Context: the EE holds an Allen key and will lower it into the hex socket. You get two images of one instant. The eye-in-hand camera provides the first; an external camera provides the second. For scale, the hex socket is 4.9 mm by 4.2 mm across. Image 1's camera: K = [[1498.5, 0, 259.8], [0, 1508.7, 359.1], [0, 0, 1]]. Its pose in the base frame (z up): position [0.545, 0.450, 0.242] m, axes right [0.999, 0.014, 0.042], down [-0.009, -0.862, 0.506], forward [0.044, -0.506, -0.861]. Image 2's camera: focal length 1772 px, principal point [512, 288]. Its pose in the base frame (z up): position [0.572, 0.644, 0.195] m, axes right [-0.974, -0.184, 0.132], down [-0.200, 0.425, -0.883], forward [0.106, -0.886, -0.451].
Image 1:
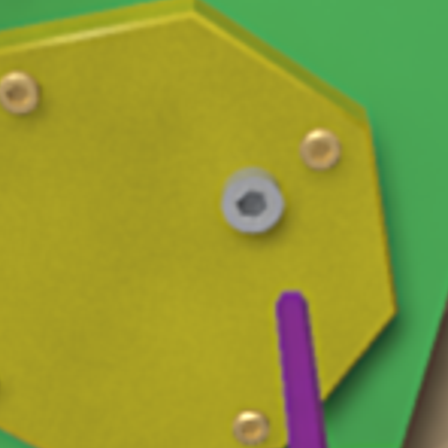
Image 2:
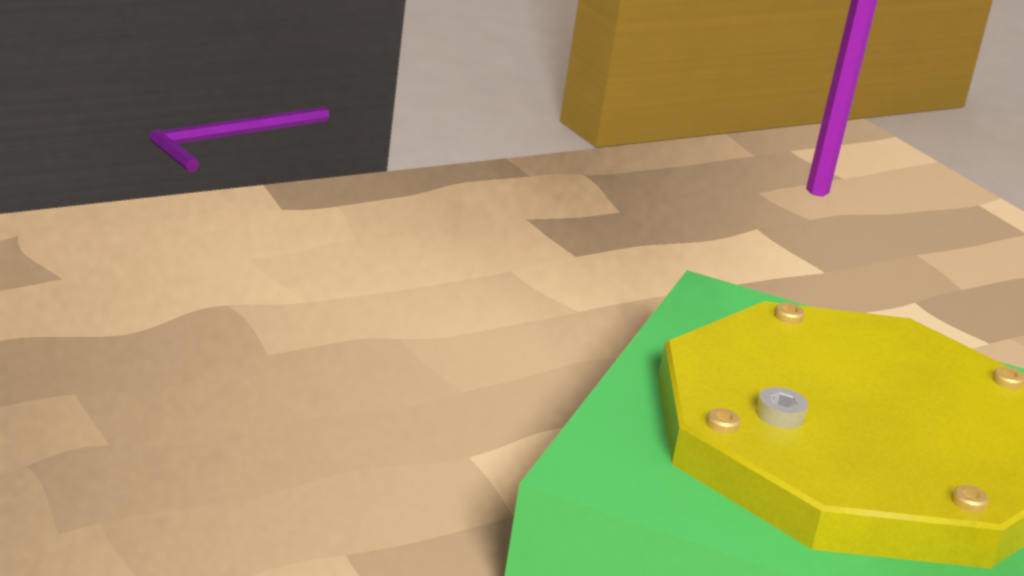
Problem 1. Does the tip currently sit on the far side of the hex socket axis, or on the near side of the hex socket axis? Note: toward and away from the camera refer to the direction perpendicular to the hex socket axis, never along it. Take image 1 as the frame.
near side
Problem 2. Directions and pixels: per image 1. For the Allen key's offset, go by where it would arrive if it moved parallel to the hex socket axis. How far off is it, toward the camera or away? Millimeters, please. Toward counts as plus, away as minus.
+7 mm
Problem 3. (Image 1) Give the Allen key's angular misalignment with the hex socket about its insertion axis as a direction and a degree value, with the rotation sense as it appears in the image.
anticlockwise 13 deg
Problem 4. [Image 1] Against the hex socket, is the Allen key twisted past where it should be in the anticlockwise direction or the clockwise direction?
anticlockwise
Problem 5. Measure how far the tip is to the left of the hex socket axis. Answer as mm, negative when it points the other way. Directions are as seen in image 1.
-4
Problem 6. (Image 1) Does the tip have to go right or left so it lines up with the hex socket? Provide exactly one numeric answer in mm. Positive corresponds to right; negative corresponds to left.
-4
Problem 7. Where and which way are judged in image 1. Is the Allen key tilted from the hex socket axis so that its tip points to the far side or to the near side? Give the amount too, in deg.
3° to the far side
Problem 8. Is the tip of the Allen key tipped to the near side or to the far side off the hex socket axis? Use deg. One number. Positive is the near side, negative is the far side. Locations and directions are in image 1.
-3
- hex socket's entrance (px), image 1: [252, 204]
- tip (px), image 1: [291, 302]
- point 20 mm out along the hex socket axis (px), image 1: [258, 265]
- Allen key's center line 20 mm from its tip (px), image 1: [300, 382]
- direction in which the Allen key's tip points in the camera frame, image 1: [-0.03, -0.47, 0.88]
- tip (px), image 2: [817, 192]
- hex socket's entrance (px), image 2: [783, 399]
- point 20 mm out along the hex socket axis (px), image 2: [806, 304]
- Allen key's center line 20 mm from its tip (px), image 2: [843, 83]
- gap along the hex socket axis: 44 mm
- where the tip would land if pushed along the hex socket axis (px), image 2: [765, 415]
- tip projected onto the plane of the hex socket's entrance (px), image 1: [273, 159]
